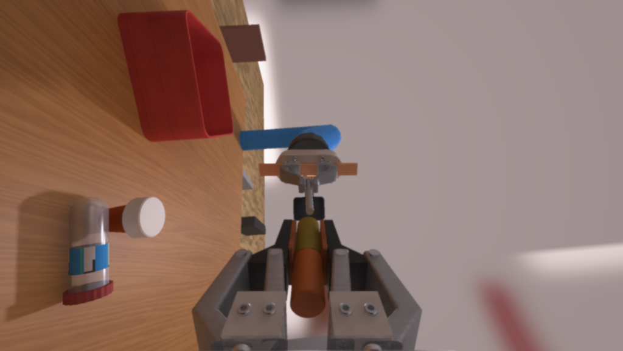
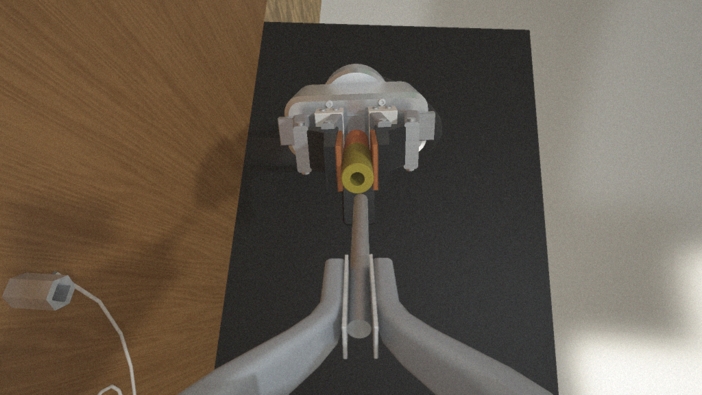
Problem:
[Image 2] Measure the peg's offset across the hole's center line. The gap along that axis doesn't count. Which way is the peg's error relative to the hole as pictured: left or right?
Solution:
Right
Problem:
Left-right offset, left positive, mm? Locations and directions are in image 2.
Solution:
-1 mm
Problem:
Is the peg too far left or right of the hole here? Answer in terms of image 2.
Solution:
right
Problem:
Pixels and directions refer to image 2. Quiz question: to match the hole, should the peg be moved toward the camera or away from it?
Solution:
Toward it
